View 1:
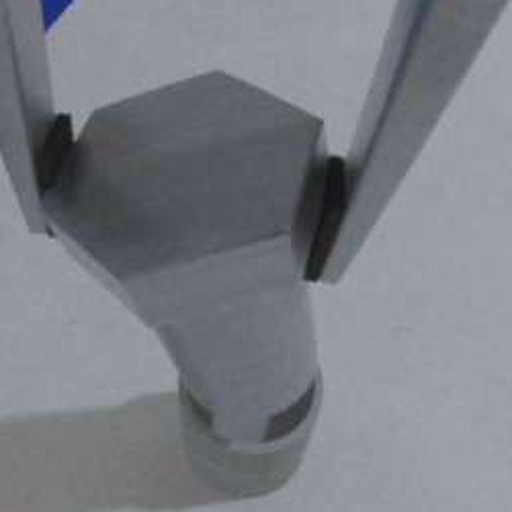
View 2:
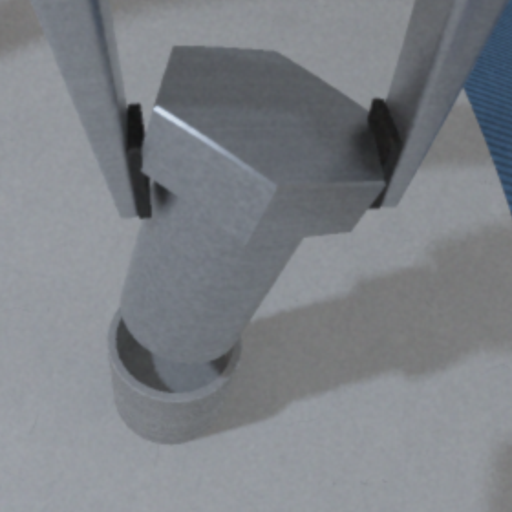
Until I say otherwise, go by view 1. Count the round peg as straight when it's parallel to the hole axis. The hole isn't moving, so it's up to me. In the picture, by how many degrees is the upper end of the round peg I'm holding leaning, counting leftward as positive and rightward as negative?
11°
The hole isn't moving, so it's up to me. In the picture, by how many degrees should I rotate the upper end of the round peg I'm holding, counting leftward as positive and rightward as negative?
-11°
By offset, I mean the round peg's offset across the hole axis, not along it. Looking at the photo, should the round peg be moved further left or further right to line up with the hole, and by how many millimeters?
Further right, 0.9 mm
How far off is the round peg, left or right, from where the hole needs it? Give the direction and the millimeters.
0.9 mm left
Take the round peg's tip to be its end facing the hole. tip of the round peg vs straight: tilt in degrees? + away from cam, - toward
+2°
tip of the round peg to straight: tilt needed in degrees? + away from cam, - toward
-2°
